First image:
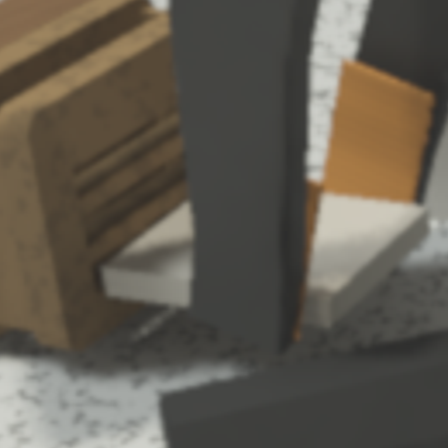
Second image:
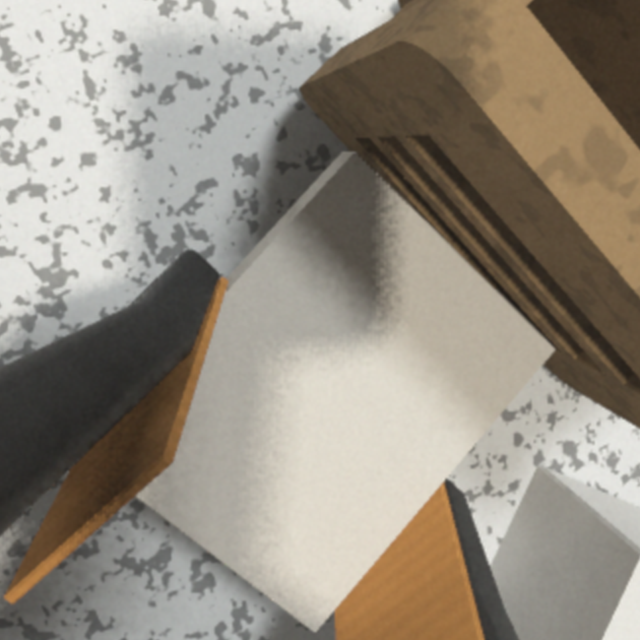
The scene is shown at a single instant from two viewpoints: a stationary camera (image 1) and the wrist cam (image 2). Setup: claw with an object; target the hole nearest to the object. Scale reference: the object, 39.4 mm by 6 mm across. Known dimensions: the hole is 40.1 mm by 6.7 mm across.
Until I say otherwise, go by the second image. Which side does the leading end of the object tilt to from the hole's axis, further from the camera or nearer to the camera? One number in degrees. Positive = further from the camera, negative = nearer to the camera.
-1
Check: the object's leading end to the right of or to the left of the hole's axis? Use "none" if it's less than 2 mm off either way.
none
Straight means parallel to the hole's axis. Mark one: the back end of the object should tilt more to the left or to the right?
left
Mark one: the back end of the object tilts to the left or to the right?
right
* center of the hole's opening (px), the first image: [158, 234]
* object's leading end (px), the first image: [162, 236]
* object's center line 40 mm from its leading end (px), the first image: [339, 259]
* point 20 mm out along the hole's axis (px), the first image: [241, 248]
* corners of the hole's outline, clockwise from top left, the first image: [90, 264], [216, 177], [220, 207], [96, 295]
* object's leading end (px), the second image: [450, 251]
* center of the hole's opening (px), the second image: [458, 246]
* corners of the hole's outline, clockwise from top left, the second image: [354, 138], [369, 137], [561, 352], [535, 339]
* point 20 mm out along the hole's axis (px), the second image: [355, 352]
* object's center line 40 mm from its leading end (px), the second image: [250, 479]
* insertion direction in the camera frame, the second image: [0.71, -0.70, 0.10]
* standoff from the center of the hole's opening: 1 mm
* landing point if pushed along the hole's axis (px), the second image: [457, 244]
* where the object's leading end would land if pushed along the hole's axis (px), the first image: [157, 235]
